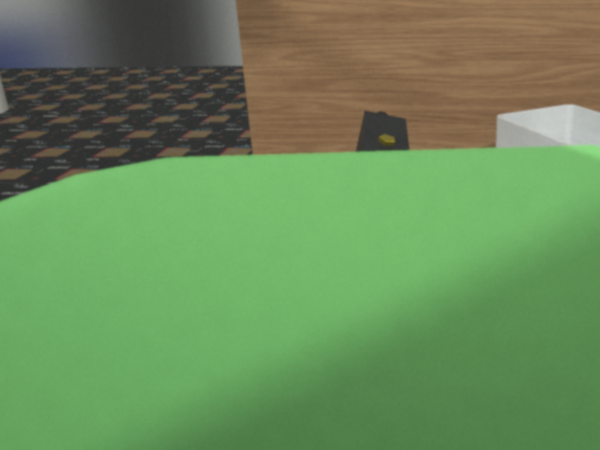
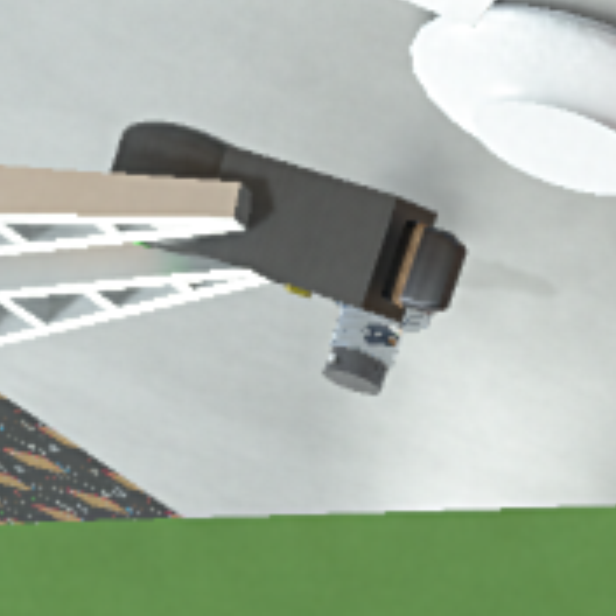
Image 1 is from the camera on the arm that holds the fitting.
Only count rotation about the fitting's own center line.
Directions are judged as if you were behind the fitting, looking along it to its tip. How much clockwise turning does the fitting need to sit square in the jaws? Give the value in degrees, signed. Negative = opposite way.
-14
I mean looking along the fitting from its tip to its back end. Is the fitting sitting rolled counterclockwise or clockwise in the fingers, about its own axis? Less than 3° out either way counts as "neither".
counterclockwise
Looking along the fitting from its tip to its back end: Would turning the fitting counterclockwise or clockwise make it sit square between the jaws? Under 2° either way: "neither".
clockwise
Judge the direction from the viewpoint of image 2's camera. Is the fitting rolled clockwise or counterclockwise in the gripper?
counterclockwise
